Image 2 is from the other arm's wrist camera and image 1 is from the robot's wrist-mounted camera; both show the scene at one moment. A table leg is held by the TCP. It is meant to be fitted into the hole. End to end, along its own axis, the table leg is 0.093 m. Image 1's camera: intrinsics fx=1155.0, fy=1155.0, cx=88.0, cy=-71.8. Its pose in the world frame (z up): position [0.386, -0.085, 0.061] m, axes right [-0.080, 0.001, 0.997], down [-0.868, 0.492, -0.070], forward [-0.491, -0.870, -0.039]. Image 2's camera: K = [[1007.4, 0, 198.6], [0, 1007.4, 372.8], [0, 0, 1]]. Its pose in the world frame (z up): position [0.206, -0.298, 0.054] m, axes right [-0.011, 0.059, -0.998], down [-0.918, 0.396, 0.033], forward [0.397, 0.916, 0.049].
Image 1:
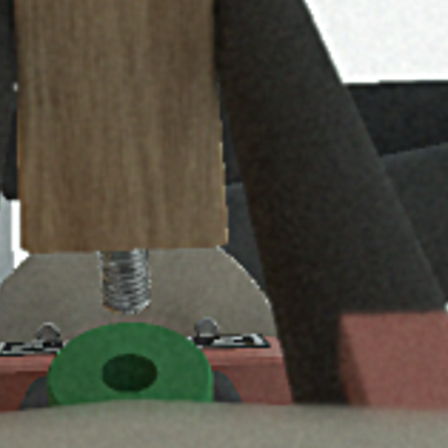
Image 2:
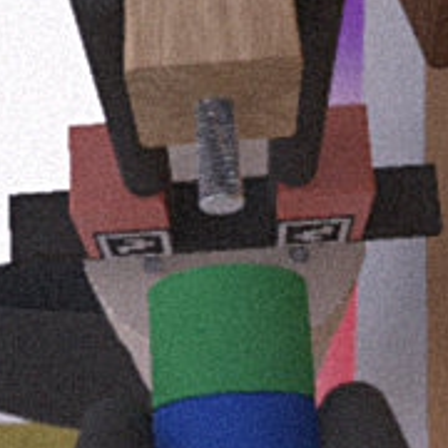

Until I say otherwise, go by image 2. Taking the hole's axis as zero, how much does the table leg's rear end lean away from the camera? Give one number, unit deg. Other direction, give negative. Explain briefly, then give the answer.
Tip at (222, 205)
20 mm back along its center line: (213, 68)
If it were straight, that would be at (213, 68)
The difference has a component of 0.3 px away from the camera
At about 3.72 px/mm, that's 0.3 / 3.72 = 0.1 mm
Its rear end leans asin(0.1 / 20) = 0° that way
Answer: 0
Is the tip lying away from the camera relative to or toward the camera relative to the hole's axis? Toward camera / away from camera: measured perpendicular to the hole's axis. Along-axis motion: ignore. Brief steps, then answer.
Image 2: tip at (222, 205), hole at (226, 287)
Image 1: tip at (125, 300), hole at (129, 373)
Let g be the gap along the axis, d the offset away from image 2's camera, and s the offset to the right in image 2
s ≈ 0.1 mm
In image 2 it looks 10.9 mm out along the axis: 0.96 g - 0.3 d = 10.9
In image 1 it looks 8.1 mm out along the axis: 0.77 g - 0.64 d = 8.1
Solving: g = 11.9 mm, d = 1.6 mm
Answer: away
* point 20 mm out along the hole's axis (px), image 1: (123, 233)
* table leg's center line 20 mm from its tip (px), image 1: (119, 152)
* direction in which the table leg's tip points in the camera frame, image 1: [0.04, 0.95, 0.32]
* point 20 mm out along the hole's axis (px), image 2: (217, 143)
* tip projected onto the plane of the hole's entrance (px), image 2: (227, 291)
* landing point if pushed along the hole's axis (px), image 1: (129, 382)
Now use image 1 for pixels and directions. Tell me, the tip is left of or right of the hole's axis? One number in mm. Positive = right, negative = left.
-0.1
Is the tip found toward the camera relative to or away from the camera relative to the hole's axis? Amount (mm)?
1.7 mm toward
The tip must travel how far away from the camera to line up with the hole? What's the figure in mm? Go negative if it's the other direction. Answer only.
1.7
